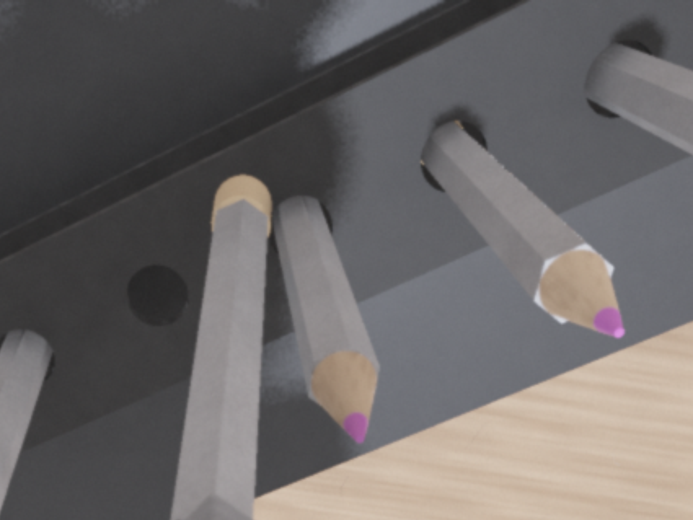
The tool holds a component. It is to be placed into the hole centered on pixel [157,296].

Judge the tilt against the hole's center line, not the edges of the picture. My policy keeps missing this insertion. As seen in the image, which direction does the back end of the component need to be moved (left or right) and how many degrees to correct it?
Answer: Right, 4 degrees
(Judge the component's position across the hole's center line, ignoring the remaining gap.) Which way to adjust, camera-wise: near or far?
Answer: Far.
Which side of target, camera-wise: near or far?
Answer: Near.
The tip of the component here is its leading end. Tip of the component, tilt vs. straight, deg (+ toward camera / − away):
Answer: 8°
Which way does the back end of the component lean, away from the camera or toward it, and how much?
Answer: Away from the camera, 8 degrees.
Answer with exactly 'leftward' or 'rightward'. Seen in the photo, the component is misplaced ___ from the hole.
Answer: rightward
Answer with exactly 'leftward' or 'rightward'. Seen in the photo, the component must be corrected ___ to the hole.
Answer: leftward
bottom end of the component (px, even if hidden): [243, 201]
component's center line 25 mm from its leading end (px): [236, 272]
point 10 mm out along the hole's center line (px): [155, 316]
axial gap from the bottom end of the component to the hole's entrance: 10 mm
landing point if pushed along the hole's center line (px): [241, 186]
